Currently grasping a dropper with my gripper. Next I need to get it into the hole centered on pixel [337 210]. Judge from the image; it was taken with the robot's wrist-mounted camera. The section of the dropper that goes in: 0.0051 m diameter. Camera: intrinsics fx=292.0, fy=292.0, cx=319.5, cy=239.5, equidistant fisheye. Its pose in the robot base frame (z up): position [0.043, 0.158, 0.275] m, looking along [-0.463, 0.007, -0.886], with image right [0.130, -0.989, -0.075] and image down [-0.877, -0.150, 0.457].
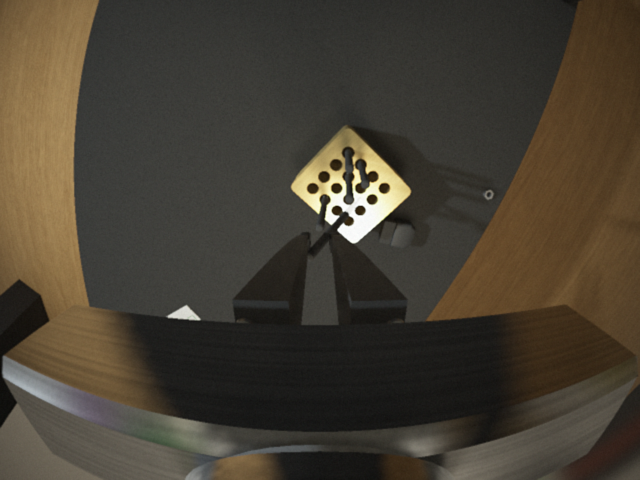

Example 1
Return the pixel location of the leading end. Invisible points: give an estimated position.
(360, 197)
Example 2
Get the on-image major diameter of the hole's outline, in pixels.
12 px
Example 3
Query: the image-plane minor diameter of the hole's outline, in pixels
11 px
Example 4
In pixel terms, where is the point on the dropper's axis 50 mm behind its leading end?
(336, 225)
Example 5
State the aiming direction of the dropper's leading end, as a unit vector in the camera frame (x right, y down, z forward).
[0.44, -0.50, 0.74]
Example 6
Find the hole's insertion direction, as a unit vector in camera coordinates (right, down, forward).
[0.08, -0.46, 0.89]
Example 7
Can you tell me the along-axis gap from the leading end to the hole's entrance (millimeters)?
9.7 mm
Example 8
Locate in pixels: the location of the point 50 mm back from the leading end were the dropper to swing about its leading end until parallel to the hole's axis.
(364, 221)
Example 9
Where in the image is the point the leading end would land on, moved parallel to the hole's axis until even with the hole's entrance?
(359, 193)
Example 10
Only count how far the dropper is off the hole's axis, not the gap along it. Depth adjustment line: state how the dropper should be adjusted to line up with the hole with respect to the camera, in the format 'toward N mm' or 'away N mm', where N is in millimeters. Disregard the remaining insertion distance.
away 14.7 mm
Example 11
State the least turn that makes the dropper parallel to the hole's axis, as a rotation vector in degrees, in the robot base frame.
[21, 9, 0]
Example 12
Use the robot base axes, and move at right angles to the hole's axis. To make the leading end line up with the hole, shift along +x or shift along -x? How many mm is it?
-x, 18.5 mm
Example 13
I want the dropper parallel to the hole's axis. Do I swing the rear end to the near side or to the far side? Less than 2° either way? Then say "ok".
Near side
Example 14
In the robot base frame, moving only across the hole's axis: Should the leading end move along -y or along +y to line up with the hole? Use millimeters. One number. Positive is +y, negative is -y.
+16.9
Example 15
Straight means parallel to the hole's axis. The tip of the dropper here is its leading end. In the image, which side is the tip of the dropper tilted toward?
Right
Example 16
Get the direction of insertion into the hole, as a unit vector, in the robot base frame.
[0.00, 0.00, -1.00]
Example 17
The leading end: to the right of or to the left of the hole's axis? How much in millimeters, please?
Right, 20.3 mm
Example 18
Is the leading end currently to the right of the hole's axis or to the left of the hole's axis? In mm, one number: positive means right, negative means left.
+20.3
